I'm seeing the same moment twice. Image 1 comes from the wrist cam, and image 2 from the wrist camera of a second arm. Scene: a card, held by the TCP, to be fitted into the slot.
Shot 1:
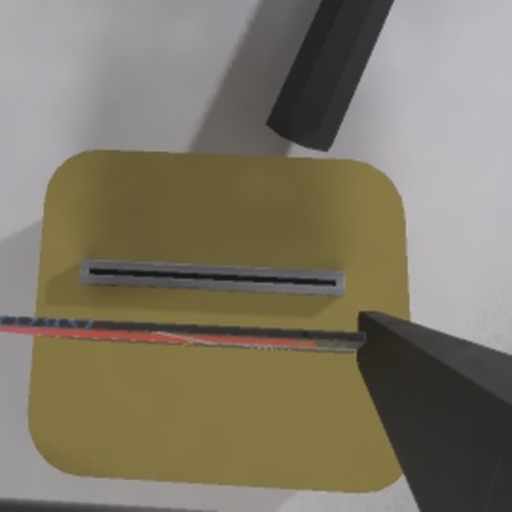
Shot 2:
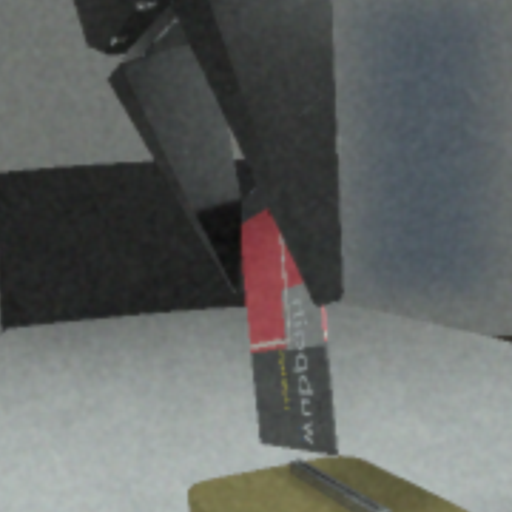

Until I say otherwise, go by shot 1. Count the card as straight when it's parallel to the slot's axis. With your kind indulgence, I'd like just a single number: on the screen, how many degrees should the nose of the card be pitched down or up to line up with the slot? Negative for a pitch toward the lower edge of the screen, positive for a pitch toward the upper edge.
+2°
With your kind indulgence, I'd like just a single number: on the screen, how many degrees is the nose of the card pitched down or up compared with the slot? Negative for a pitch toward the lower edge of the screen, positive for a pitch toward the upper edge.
-2°
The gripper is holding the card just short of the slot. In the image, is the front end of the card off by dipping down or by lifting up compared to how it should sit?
down
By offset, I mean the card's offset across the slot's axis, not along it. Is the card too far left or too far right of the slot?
left
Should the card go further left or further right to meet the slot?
right
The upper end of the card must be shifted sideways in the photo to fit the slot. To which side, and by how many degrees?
Right, 11°
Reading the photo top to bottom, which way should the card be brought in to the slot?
Toward the top
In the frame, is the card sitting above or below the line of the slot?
Below
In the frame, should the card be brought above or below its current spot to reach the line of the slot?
Above
